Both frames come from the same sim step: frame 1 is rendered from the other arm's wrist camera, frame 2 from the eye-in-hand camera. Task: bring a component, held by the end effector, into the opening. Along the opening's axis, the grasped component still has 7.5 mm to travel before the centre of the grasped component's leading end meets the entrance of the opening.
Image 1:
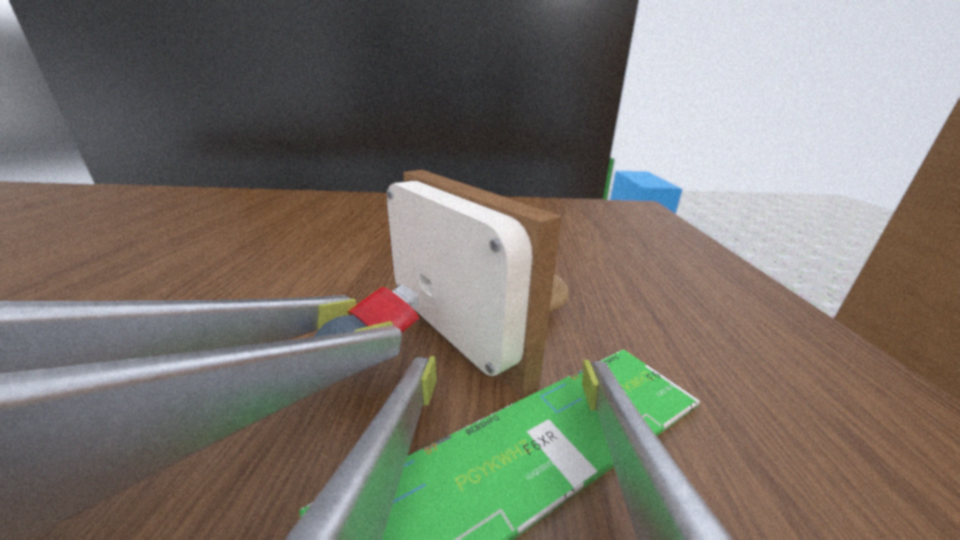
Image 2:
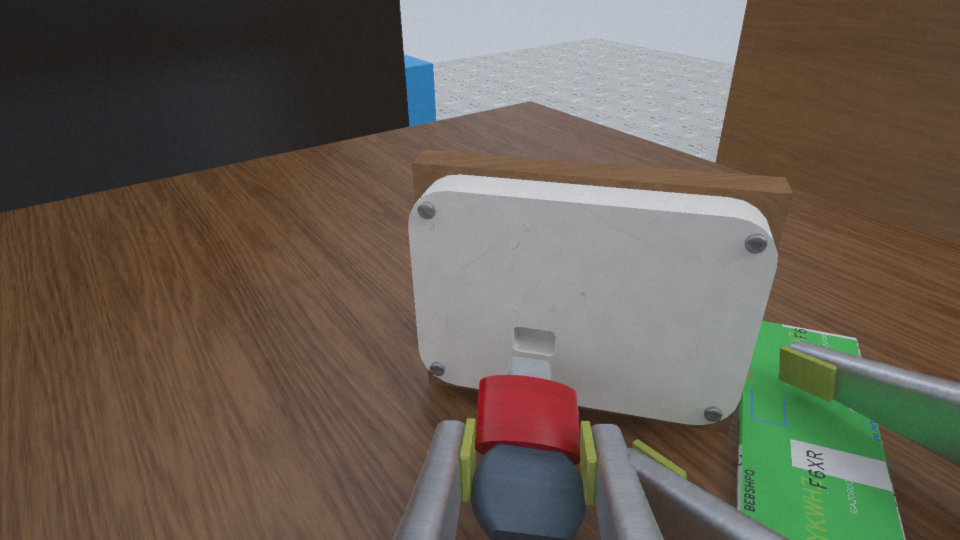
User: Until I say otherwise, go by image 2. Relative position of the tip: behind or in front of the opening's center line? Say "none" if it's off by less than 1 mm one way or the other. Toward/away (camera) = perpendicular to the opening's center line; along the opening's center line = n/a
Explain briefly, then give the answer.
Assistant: Image 2: tip at (528, 366), opening at (534, 341)
Image 1: tip at (410, 294), opening at (425, 284)
Let g be the gap along the axis, d the offset away from image 2's camera, and s the offset to the right in image 2
s ≈ 0.4 mm
In image 2 it looks 6.5 mm out along the axis: 0.62 g + 0.78 d = 6.5
In image 1 it looks 7.4 mm out along the axis: 0.91 g + 0.29 d - 0.3 s = 7.4
Solving: g = 7.5 mm, d = 2.4 mm
Final answer: Behind
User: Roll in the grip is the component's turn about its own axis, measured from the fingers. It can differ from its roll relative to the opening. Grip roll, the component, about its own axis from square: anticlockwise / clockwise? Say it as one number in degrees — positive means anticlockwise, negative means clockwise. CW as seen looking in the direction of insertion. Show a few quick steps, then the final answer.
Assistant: Across its tip, its midline runs from (508, 363) to (547, 369)
Square in the fingers, that would run from (508, 366) to (548, 366)
So it's rolled about 13° clockwise
Final answer: -13
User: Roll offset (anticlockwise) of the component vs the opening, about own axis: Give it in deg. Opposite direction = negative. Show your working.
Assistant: Across its tip, its midline runs from (508, 363) to (547, 369)
Matched to the opening, that would run from (508, 366) to (548, 366)
So it's rolled about 13° clockwise
Final answer: -13
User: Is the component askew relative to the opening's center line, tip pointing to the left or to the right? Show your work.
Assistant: Tip at (528, 366)
30 mm back along its center line: (528, 477)
If it were straight, that would be at (501, 454)
The difference has a component of 32.6 px to the right
At about 4.65 px/mm, that's 32.6 / 4.65 = 7.0 mm
Its rear end leans asin(7.0 / 30) = 13° that way, so its tip points to the left
Final answer: Left
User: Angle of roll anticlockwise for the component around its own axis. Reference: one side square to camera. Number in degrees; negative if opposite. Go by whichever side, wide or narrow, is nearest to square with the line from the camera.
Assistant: -13
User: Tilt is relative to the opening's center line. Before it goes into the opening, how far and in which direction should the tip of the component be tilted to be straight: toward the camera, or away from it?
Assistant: 12° away from the camera
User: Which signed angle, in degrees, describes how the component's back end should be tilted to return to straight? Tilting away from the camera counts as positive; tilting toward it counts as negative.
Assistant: -12°
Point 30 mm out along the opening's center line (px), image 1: (360, 305)
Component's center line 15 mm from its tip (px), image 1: (384, 314)
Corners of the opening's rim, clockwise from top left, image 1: (418, 272), (431, 281), (432, 296), (419, 286)
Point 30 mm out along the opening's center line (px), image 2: (509, 421)
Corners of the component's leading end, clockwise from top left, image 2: (511, 355), (551, 361), (544, 376), (506, 371)
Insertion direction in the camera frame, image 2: [0.26, -0.50, 0.83]
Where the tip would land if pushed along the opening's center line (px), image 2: (533, 348)
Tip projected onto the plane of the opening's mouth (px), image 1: (425, 289)
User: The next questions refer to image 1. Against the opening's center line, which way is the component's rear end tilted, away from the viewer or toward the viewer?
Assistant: Toward
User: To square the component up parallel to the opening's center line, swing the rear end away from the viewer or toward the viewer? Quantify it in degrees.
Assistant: Away, 2°
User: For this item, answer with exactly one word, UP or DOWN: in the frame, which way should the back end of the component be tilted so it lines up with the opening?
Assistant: UP
